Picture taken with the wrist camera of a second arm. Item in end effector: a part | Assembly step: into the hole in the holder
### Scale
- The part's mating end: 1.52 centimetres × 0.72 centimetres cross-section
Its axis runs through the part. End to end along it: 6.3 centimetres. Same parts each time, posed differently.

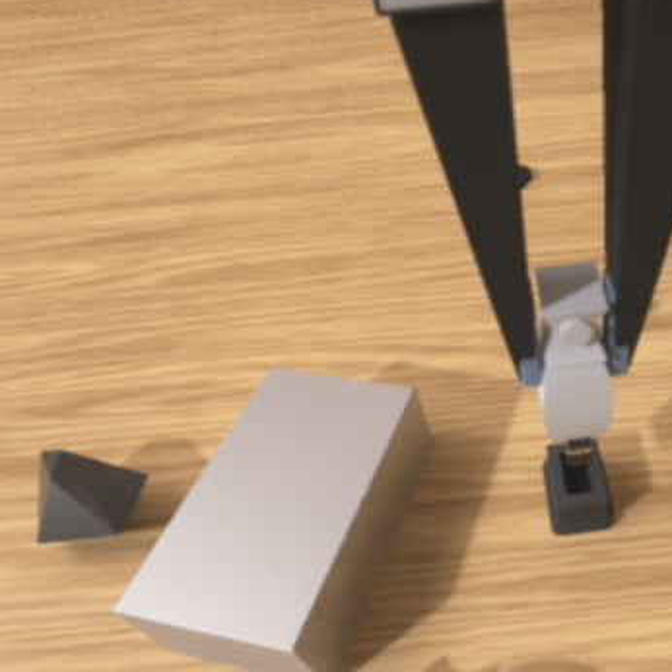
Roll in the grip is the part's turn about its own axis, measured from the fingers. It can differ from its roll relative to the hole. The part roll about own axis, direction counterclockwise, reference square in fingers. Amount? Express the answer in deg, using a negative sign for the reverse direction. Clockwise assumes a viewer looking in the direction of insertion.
0
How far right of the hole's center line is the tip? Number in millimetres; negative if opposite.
0.0
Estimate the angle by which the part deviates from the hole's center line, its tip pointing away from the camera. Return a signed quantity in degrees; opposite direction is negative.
0

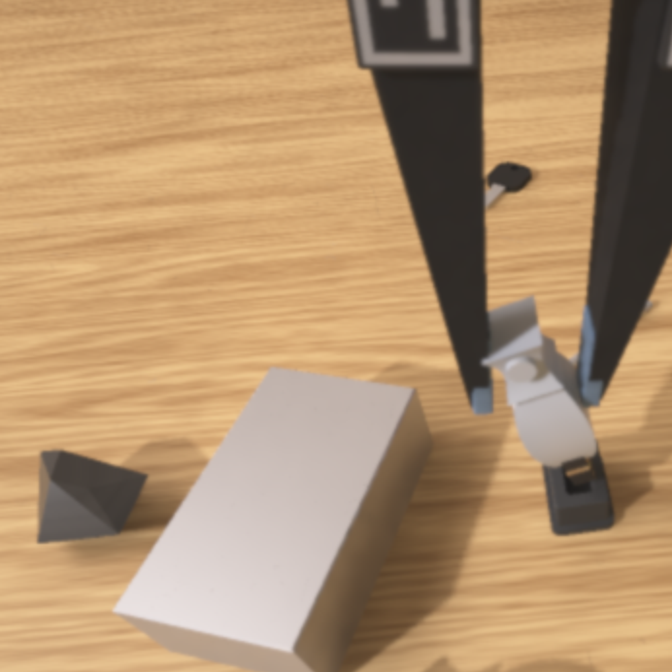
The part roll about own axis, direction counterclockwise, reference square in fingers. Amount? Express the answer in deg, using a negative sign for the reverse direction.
0
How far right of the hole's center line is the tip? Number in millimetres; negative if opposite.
1.6
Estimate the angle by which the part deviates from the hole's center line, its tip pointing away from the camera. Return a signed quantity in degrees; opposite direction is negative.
1

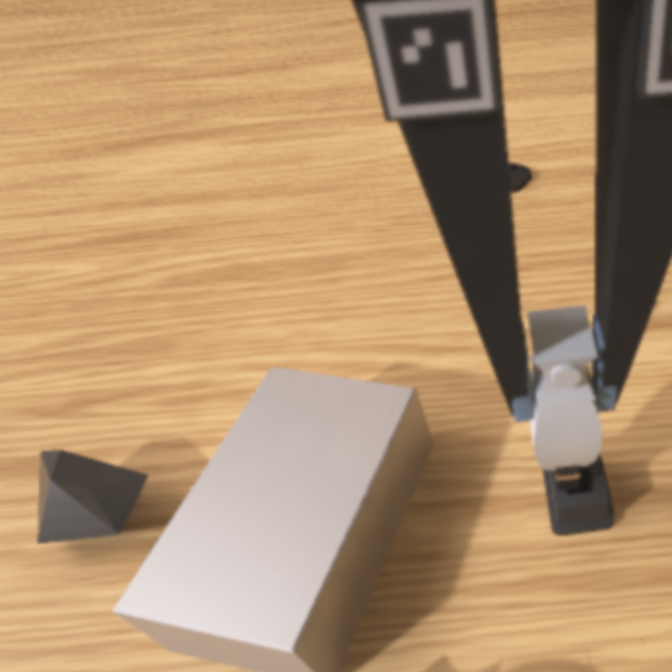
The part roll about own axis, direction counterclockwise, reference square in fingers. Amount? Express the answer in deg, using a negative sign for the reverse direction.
0
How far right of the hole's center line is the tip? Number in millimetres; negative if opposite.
-3.8
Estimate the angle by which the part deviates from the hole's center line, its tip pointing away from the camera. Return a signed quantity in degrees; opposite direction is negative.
2

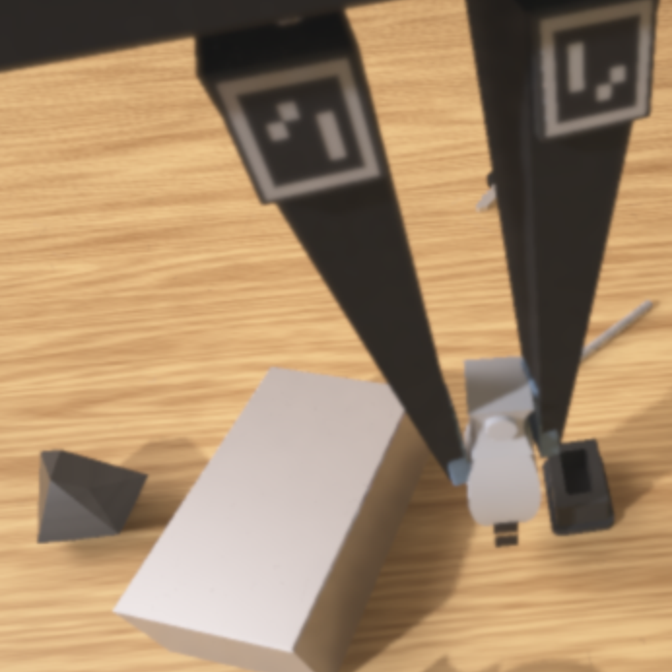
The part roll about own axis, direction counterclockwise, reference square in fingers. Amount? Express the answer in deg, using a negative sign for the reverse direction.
-12
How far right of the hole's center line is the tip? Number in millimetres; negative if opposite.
-24.7
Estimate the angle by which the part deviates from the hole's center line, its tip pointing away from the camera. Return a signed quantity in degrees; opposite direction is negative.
-2

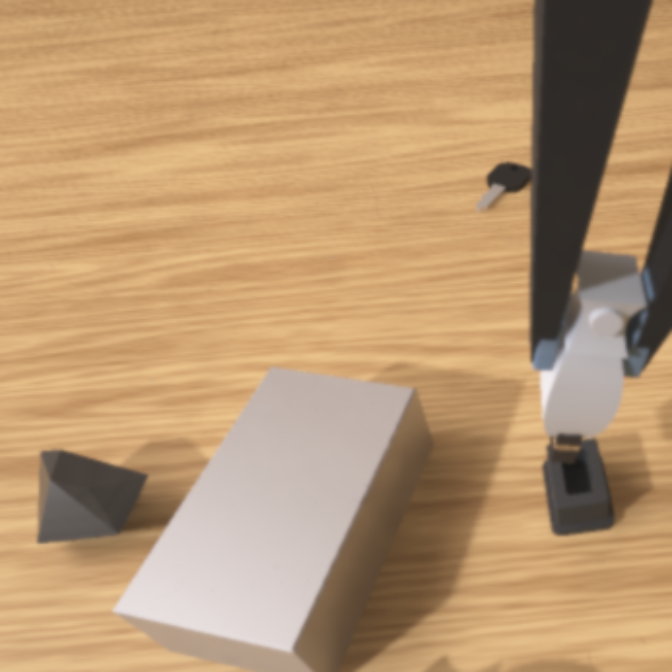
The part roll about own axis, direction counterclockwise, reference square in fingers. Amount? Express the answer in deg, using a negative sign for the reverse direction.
0
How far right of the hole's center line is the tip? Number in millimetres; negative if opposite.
-4.5
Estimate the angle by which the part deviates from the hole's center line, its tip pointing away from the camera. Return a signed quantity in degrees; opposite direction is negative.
-1

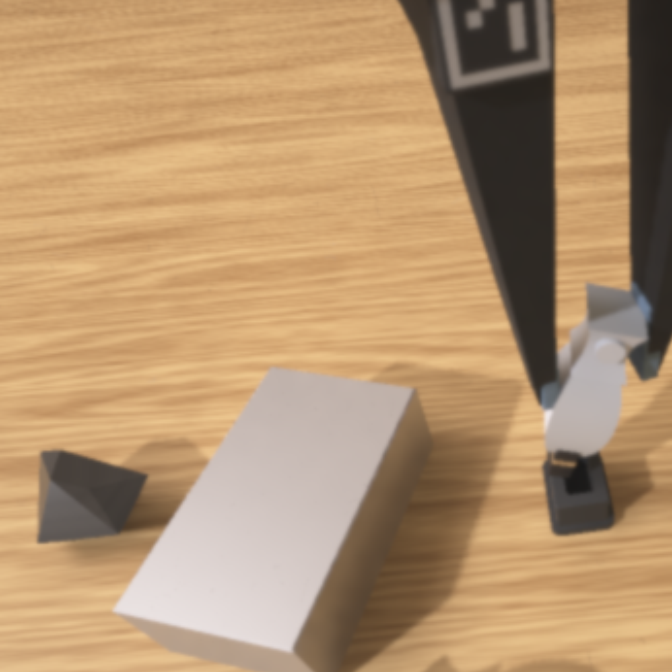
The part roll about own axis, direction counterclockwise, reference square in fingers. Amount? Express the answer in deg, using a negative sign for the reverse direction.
-20
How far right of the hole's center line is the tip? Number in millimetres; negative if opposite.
-5.7
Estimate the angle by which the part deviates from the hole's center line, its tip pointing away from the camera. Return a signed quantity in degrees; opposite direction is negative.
-2

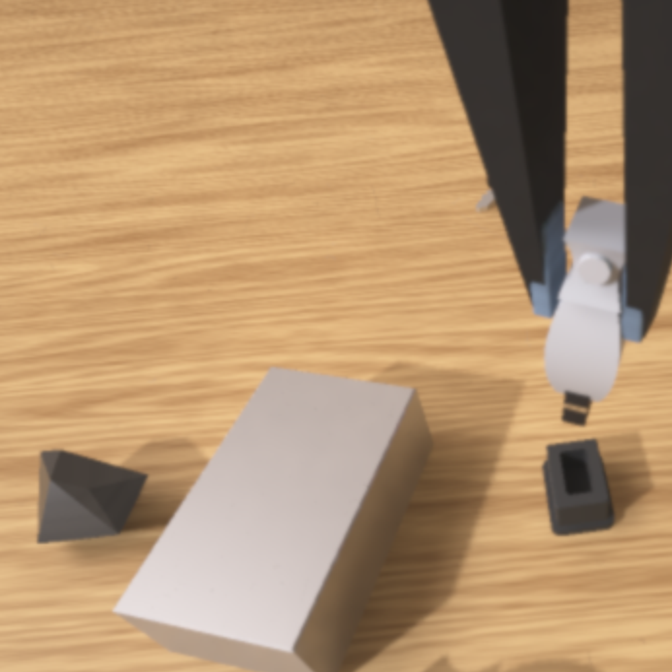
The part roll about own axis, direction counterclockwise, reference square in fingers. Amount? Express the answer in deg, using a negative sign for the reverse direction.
10
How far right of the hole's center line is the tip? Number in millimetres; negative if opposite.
1.3
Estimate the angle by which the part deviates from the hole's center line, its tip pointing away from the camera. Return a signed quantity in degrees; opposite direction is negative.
-1

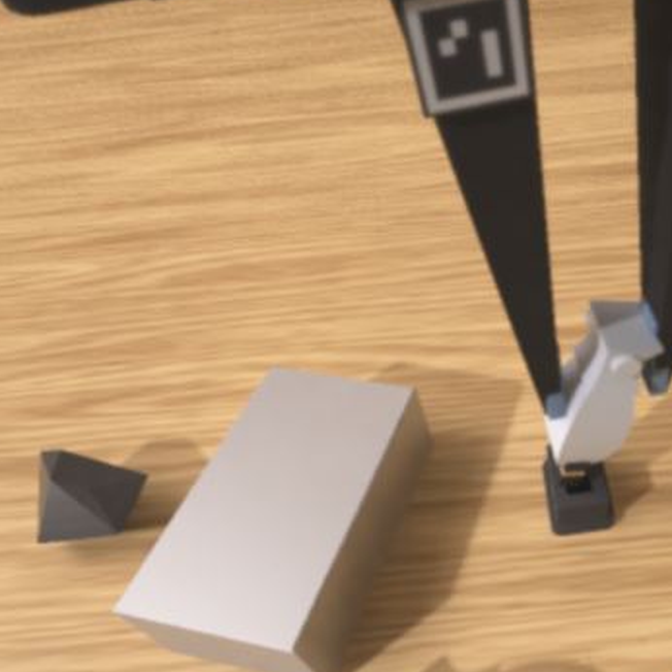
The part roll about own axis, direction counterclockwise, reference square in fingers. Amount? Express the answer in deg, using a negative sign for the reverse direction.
-1
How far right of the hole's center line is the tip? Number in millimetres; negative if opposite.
-4.6
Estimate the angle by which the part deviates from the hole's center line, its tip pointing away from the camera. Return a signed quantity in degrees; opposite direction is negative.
-1
